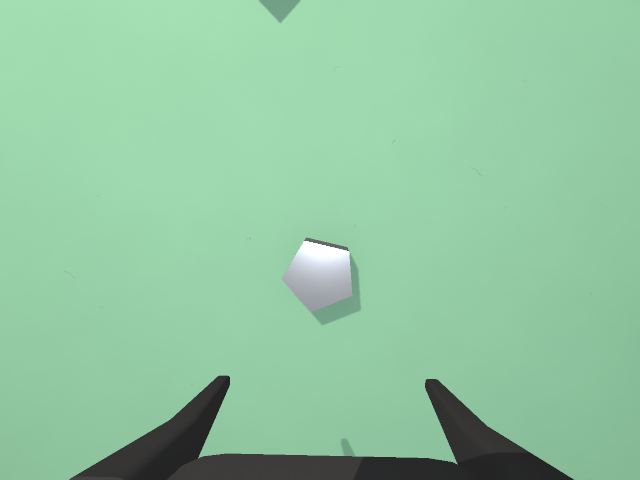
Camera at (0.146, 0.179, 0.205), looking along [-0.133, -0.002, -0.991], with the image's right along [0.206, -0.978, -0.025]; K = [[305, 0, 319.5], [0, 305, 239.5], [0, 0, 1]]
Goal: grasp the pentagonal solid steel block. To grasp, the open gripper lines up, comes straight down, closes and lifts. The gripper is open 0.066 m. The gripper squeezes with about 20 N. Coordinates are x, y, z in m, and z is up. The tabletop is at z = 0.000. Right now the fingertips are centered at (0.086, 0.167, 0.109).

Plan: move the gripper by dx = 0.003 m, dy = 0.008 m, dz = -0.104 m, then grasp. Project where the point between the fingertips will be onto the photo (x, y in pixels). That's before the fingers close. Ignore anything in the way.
(316, 284)

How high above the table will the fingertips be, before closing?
0.005 m

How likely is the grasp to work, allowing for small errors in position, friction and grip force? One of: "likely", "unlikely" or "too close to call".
likely

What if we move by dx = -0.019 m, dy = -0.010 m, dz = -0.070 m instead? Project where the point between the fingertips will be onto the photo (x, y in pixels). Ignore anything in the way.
(336, 343)

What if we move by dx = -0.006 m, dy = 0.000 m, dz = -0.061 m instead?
(324, 325)
